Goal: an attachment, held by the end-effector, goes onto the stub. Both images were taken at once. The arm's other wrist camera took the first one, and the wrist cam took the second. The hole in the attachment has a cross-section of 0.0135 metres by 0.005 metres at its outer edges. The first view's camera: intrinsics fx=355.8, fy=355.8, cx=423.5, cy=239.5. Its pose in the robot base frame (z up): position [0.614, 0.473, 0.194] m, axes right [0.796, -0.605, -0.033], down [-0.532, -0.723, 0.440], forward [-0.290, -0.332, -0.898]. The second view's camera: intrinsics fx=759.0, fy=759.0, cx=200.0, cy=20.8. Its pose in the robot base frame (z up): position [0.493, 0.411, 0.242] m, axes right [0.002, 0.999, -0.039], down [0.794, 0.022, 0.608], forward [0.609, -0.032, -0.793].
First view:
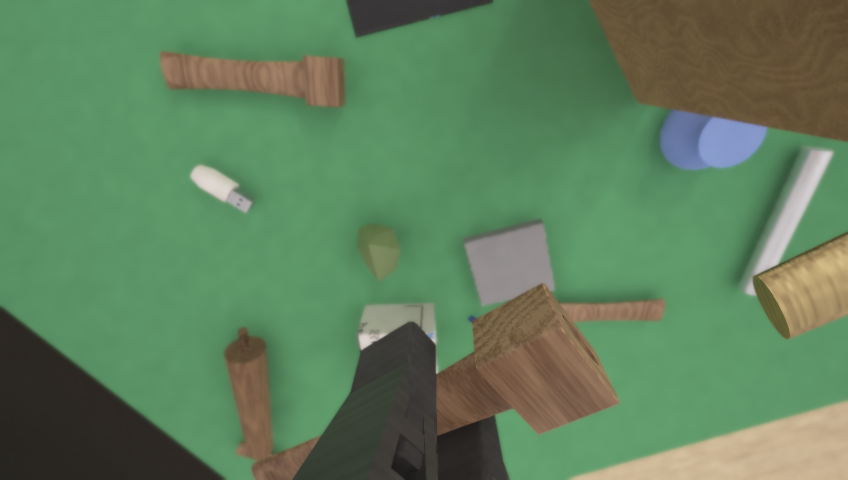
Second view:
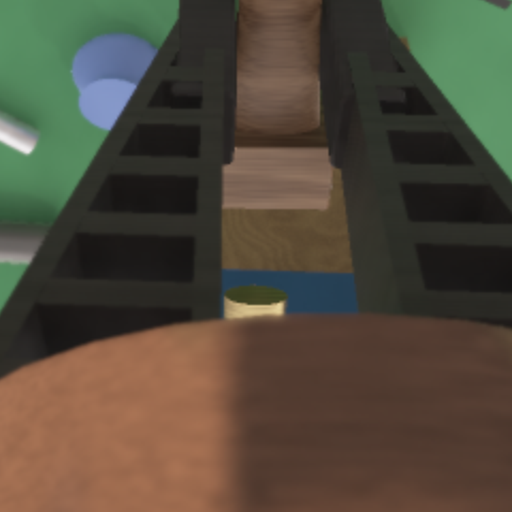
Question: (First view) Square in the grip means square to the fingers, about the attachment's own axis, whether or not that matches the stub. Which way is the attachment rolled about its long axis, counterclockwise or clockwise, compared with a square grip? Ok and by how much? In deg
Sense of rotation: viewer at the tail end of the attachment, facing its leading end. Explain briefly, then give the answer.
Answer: Across its leading end, its midline runs from (570, 317) to (593, 368)
Square in the fingers, that would run from (570, 317) to (593, 368)
So it's rolled about 0°
=> 0°

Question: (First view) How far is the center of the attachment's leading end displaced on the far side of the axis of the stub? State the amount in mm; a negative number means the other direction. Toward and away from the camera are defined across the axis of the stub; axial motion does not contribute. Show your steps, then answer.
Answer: The first view: leading end at (580, 340), stub at (771, 308)
The second view: leading end at (270, 183), stub at (255, 295)
Let g be the gap along the axis, d the offset away from the first view's camera, and s the offset downward in the first view
s ≈ -7.3 mm
In the first view it looks 25.4 mm out along the axis: 0.96 g + 0.27 d + 0.01 s = 25.4
In the second view it looks 1.2 mm across the axis (right is positive): -0.8 d - 0.6 s = 1.2
Solving: g = 25.4 mm, d = 4.0 mm
=> 4.0

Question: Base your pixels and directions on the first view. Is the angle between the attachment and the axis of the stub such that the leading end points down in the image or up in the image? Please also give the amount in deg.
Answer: Down, 1°

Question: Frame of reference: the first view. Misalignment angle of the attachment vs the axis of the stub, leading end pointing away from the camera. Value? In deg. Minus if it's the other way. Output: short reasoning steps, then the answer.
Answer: If it were straight, the attachment would be seen about 95° from end-on
It's seen about 97° from end-on
Its tail end leans 97 - 95 = 2° away from the camera, so its leading end points towards the camera
=> -2
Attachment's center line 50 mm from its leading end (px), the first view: (377, 434)
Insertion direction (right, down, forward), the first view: [0.80, -0.53, -0.29]
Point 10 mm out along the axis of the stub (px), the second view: (258, 266)
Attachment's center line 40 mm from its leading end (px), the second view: (279, 15)
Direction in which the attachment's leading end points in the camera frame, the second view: [0.02, 0.82, 0.57]
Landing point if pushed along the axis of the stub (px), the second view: (264, 261)
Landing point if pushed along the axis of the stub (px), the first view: (725, 269)
